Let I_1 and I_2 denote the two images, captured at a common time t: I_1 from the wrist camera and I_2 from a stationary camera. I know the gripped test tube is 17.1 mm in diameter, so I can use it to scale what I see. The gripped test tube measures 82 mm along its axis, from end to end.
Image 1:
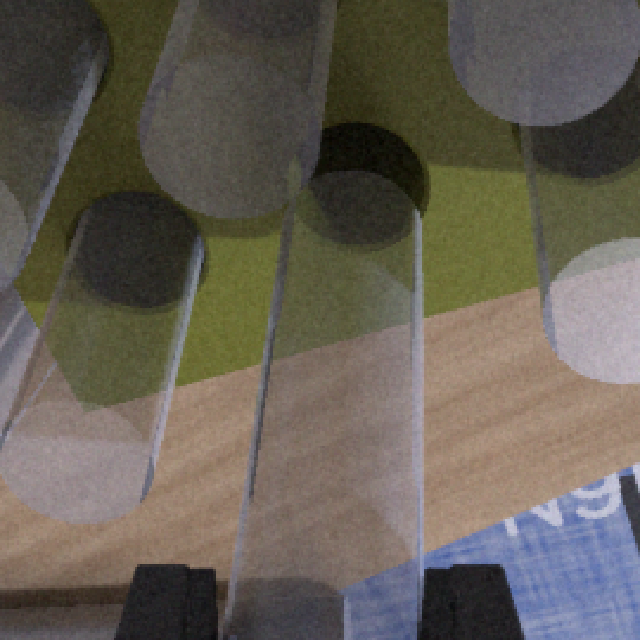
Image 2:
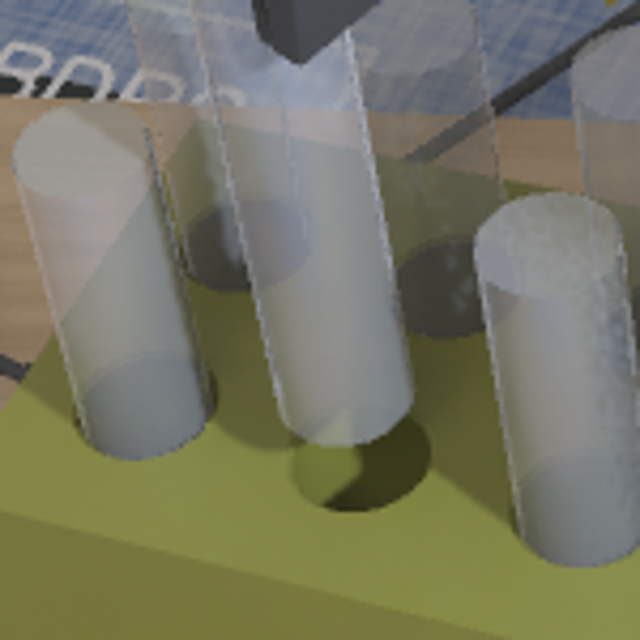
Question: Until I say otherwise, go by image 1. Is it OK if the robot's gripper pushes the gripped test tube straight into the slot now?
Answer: Yes. It's lined up and straight, so push it straight in.
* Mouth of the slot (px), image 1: (355, 188)
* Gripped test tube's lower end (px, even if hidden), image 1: (352, 228)
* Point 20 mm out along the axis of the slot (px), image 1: (349, 268)
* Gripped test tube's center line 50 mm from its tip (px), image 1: (333, 485)
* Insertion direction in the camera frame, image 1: [0.05, -0.56, 0.83]
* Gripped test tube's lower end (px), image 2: (347, 399)
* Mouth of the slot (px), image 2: (360, 454)
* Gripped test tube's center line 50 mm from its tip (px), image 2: (287, 101)
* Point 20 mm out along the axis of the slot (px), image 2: (338, 342)
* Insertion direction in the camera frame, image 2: [0.11, 0.80, 0.60]
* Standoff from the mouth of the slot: 10 mm
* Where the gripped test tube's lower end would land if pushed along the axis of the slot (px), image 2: (358, 455)
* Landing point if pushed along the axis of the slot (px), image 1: (355, 189)
